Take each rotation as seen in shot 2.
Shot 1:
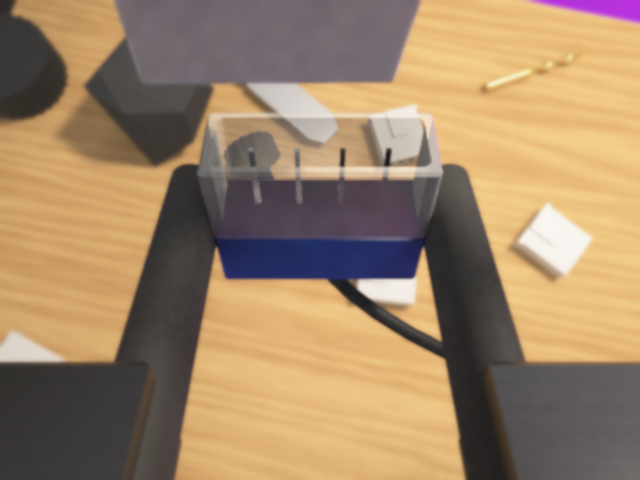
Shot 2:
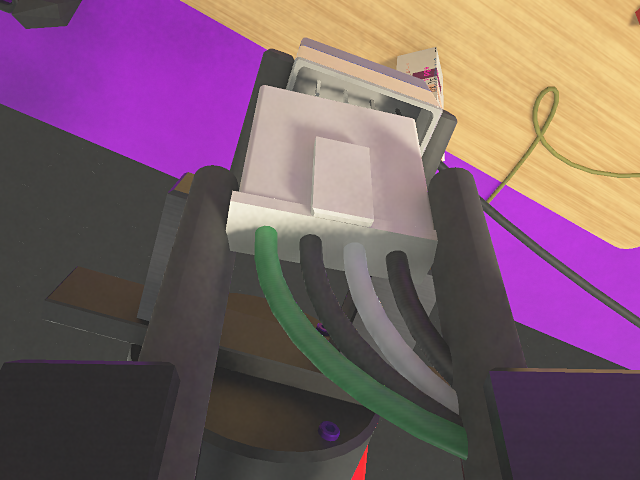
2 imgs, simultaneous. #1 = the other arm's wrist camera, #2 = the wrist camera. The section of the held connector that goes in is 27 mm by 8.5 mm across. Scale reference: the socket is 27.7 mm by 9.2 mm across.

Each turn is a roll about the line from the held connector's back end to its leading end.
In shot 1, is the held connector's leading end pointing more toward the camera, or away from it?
away
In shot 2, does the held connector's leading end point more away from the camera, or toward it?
away
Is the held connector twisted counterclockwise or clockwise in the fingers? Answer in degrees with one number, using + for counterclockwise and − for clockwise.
-14
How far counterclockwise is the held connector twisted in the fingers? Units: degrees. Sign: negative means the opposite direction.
-14
